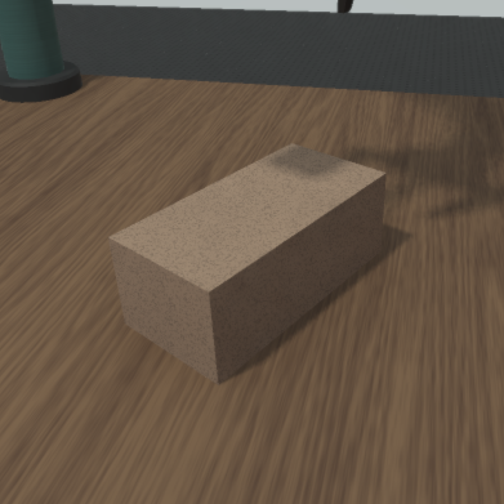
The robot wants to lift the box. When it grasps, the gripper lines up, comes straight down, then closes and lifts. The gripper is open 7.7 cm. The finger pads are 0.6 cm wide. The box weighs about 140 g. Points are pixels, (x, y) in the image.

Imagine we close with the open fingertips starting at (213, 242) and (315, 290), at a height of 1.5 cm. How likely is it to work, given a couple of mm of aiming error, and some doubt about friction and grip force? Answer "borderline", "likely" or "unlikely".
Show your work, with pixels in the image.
Way in: clear.
The fingers overlap it by 4.0 cm from their tips.
Width at the pads: 7.0 cm
Once gripped, the pads press on it head-on.
Weight: about 140 g
Center of mass: (261, 245), 0.2 cm horizontally from the middle of where it's gripped
The pads can hold that.
Answer: likely
